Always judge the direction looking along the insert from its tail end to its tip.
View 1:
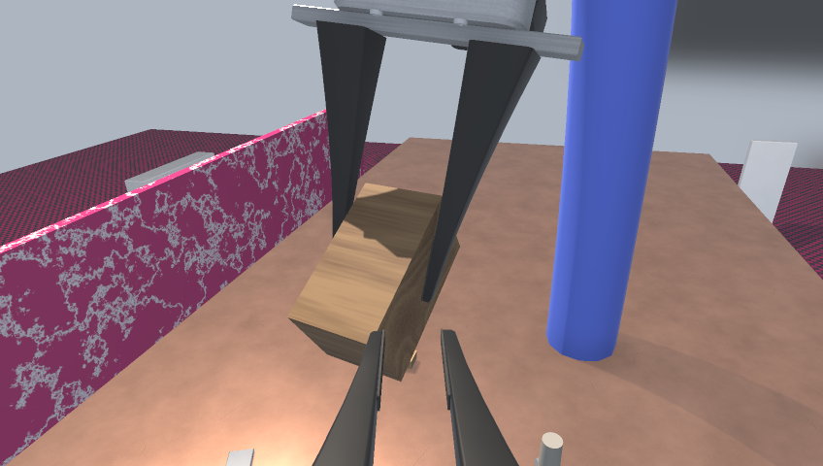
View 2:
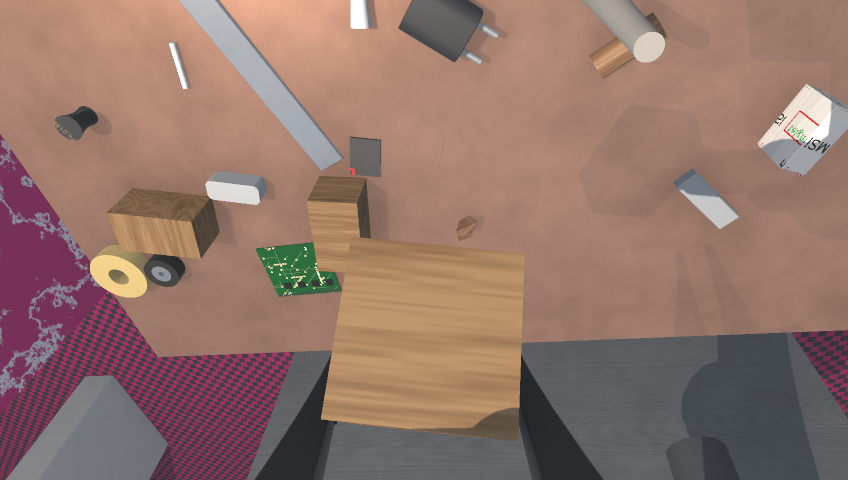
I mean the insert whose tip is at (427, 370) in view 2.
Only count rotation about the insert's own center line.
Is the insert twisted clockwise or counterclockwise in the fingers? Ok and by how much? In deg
clockwise, 7 degrees
